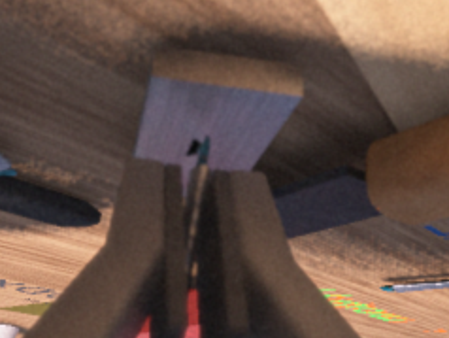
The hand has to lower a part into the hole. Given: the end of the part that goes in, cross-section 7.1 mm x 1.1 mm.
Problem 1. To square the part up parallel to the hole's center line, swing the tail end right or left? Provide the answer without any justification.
Right

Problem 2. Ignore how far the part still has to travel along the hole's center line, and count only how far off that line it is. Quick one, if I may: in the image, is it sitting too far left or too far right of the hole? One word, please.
right

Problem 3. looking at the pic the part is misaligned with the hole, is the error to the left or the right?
to the right

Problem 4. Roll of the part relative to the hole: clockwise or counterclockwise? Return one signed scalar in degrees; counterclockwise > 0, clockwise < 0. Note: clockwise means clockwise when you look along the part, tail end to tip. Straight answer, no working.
1

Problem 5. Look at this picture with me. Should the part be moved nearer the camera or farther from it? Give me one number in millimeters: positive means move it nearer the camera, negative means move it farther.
-9.7 mm

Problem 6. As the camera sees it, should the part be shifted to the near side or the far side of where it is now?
the far side
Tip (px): (205, 141)
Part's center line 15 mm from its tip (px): (190, 231)
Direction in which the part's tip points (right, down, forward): [0.16, -0.92, 0.36]
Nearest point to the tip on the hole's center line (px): (193, 164)
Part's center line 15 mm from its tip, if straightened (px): (201, 232)
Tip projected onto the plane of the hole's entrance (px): (206, 124)
